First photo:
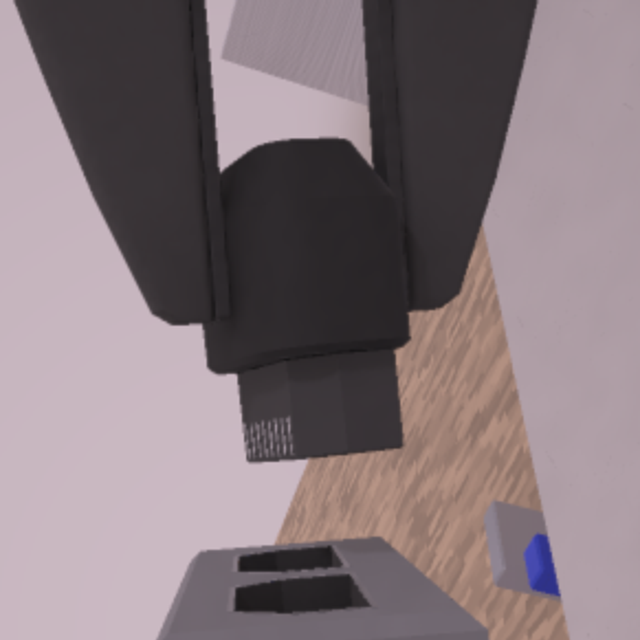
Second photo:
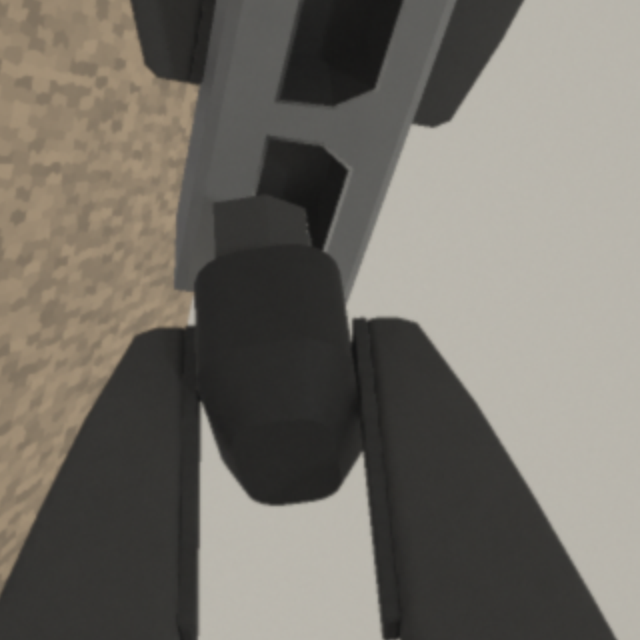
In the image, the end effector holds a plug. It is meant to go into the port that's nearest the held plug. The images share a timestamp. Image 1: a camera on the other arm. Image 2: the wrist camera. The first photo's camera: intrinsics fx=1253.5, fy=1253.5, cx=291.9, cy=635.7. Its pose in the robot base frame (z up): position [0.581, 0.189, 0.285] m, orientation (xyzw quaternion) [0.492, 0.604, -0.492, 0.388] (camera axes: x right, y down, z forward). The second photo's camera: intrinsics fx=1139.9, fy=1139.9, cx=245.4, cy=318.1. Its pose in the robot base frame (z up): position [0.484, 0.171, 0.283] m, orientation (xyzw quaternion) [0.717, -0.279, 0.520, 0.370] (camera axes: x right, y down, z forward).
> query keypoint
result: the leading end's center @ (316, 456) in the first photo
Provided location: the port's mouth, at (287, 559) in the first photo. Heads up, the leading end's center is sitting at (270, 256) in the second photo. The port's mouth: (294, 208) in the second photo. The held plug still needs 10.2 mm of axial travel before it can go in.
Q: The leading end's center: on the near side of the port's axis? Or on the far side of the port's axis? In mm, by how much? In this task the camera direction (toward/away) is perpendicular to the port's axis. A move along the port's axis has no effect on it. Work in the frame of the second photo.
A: Near side, 2.3 mm
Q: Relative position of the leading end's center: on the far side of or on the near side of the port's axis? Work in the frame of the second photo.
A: Near side
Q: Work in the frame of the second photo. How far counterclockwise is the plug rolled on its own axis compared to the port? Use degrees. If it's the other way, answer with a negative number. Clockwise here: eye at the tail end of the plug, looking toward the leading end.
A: 20
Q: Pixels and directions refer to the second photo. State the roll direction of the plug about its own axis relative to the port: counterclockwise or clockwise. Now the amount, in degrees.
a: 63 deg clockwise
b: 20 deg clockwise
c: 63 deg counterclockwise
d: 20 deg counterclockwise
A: d
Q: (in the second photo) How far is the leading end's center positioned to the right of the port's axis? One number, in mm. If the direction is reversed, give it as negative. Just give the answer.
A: -3.1
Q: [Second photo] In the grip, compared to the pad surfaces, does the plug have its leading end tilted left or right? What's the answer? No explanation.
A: Left
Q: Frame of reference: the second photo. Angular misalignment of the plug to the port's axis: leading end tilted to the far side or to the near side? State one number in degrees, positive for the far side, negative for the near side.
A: -1
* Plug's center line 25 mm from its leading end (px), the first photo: (288, 195)
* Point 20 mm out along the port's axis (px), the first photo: (271, 359)
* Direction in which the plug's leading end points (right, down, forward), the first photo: [0.11, 0.98, 0.16]
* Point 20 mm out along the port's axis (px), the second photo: (302, 332)
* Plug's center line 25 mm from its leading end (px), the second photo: (285, 436)
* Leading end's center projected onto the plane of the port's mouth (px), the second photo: (268, 196)
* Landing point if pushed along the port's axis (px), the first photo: (323, 558)
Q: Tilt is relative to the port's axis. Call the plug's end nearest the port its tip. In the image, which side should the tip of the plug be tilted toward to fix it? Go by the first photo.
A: Left
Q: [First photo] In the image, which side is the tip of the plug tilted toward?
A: Right
